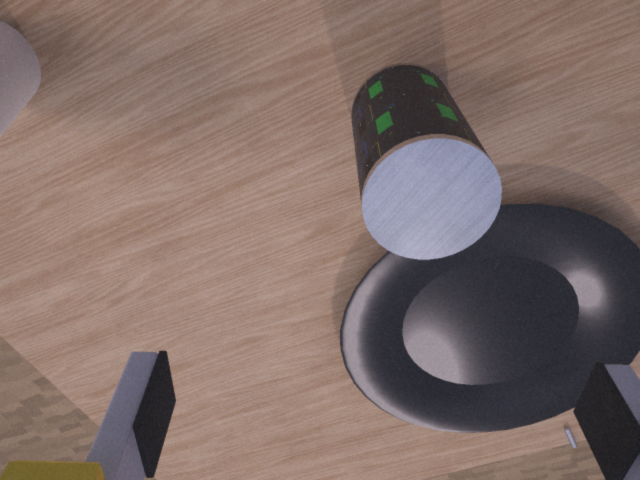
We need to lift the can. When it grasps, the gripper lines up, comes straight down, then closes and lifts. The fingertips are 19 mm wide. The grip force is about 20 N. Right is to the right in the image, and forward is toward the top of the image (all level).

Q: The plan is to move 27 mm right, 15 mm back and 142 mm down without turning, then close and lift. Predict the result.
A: It's held firmly, and lifts cleanly.
